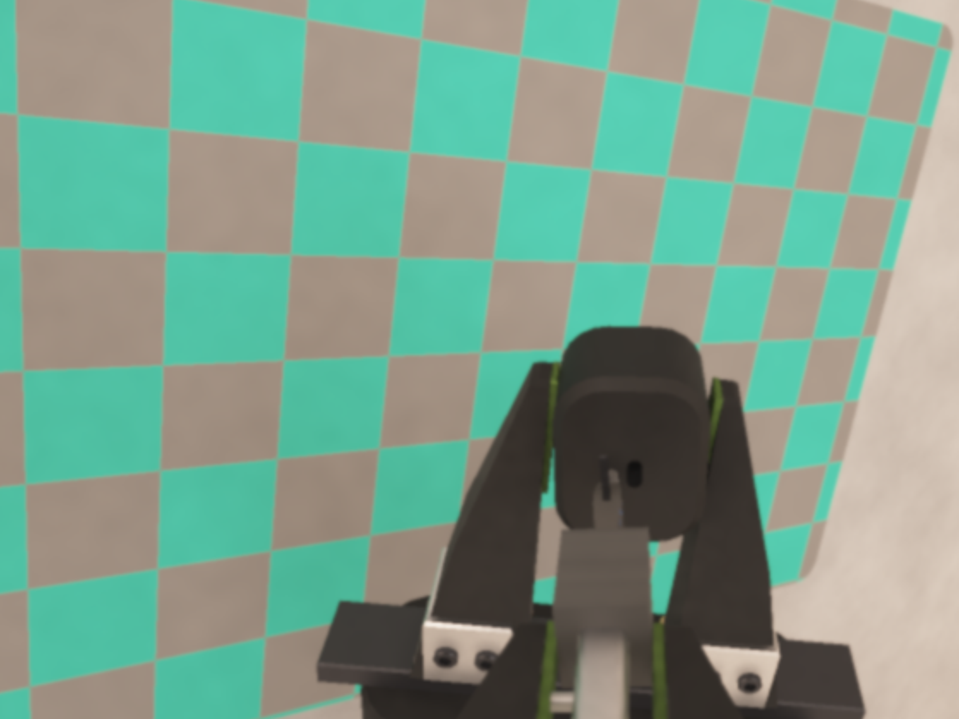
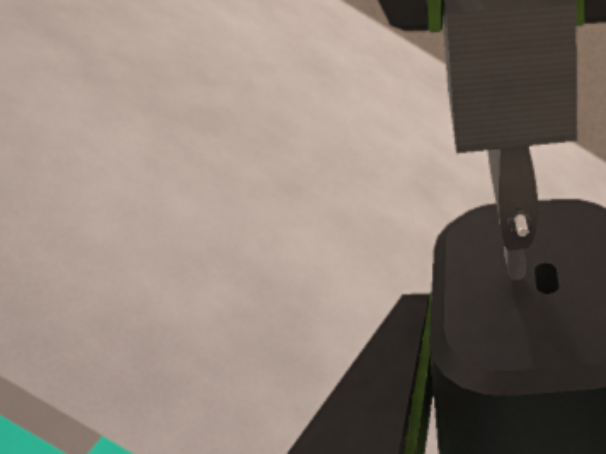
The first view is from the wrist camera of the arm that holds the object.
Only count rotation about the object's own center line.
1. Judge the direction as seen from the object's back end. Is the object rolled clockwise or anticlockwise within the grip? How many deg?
4° anticlockwise
